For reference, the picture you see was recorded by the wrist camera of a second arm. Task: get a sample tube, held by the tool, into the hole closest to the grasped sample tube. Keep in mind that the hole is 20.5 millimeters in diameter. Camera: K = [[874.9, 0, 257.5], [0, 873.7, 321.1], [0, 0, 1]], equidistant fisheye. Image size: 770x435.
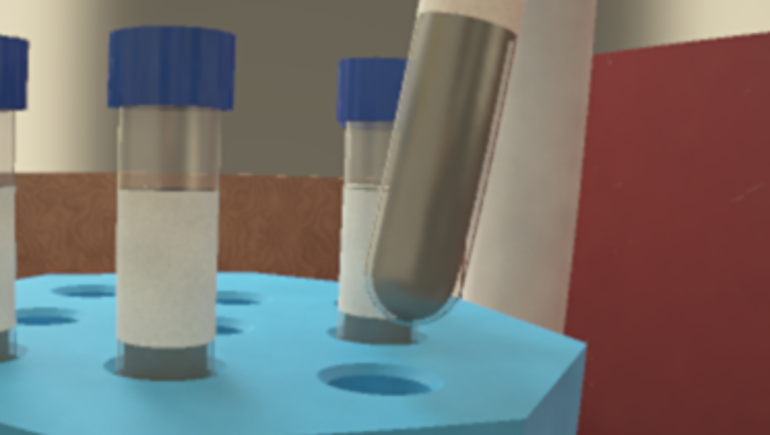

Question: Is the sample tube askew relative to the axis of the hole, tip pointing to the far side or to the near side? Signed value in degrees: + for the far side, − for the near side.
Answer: -2

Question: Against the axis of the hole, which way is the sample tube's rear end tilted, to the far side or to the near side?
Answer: far side

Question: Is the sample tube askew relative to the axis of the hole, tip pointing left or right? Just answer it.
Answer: left

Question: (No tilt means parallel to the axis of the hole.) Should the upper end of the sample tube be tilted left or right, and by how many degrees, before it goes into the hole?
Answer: Left, 10 degrees
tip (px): (403,322)
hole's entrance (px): (380,378)
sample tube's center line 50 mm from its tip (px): (460,63)
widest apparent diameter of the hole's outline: 106 px
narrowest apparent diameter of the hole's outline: 26 px
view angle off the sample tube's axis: 82°
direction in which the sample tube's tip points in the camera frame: [-0.20, 0.96, 0.17]
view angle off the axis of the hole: 76°
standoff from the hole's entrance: 11.0 mm
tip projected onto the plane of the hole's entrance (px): (399,379)
